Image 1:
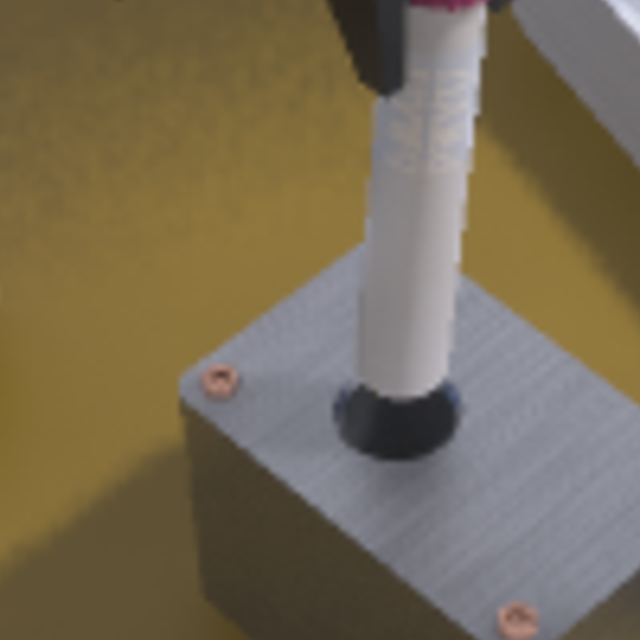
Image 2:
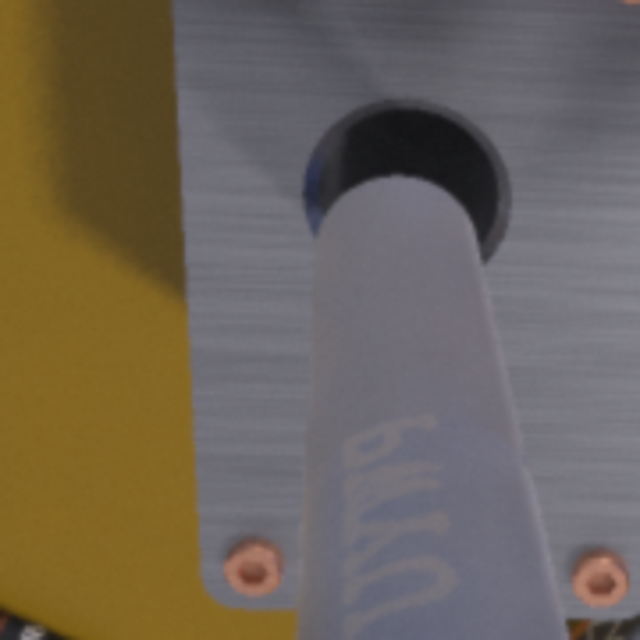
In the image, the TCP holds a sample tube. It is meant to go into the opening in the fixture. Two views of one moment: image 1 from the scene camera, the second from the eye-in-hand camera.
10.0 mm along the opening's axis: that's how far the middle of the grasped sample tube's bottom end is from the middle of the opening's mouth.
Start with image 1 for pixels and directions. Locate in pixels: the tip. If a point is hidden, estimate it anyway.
(400, 369)
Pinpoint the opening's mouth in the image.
(398, 410)
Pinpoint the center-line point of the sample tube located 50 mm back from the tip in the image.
(425, 105)
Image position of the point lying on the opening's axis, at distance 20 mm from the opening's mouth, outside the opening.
(393, 321)
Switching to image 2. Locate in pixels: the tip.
(396, 247)
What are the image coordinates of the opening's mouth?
(407, 199)
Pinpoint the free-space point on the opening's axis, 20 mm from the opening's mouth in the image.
(381, 284)
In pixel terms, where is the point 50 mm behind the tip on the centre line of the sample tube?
(427, 586)
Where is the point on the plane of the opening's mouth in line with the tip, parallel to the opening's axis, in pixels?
(408, 207)
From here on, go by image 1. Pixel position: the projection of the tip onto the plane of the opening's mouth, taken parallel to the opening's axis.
(402, 413)
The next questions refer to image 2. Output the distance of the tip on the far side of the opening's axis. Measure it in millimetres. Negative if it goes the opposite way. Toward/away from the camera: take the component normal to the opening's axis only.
0.8
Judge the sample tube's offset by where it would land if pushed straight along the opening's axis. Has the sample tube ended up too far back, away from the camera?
Yes
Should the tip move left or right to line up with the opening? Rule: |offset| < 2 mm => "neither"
neither
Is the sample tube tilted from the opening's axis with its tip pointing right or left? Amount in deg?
Left, 8 degrees
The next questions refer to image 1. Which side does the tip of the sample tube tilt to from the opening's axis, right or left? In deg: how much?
Left, 6 degrees
